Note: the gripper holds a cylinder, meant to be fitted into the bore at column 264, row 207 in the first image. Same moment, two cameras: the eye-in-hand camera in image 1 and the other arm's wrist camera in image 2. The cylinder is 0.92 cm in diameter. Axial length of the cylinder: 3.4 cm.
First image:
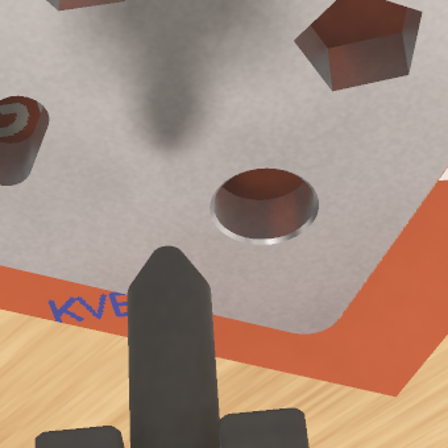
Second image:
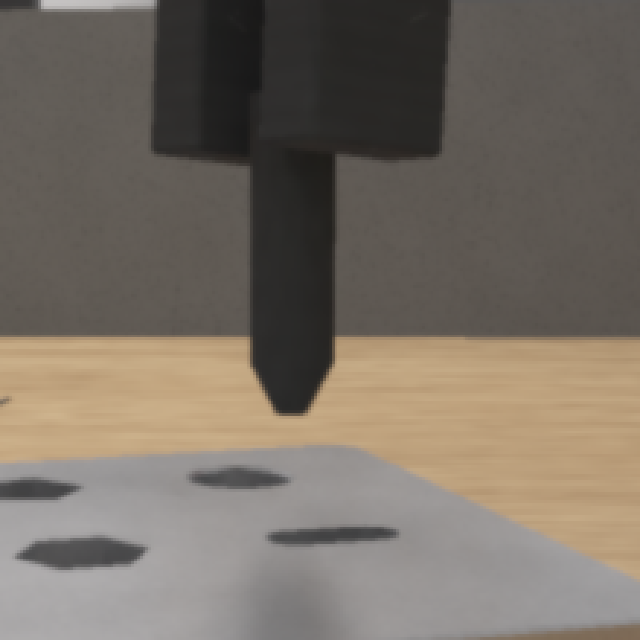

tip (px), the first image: (167, 256)
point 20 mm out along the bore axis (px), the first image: (271, 341)
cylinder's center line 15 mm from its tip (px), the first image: (172, 364)
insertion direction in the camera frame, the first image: [-0.01, -0.79, 0.61]
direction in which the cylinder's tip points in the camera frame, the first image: [-0.05, -0.80, 0.60]
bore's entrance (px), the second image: (240, 477)
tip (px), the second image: (291, 413)
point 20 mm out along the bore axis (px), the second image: (242, 306)
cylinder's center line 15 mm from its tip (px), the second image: (292, 276)
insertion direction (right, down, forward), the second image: [0.01, 0.96, 0.27]
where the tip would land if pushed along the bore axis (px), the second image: (289, 495)
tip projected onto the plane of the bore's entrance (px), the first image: (167, 197)

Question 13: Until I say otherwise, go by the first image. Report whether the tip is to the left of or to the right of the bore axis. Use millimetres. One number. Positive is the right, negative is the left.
-11.2

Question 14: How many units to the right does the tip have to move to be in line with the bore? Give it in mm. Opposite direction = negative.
11.2

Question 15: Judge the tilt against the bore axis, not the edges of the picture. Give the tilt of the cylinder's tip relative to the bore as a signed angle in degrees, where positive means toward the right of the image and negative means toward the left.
-2°

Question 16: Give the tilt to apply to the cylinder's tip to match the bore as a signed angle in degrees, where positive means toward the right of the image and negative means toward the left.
+2°

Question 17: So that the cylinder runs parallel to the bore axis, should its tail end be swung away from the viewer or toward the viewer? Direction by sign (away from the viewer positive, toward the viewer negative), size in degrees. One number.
-1

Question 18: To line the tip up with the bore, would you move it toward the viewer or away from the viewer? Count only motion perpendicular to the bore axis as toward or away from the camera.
away

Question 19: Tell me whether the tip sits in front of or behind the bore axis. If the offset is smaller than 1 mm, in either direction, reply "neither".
in front
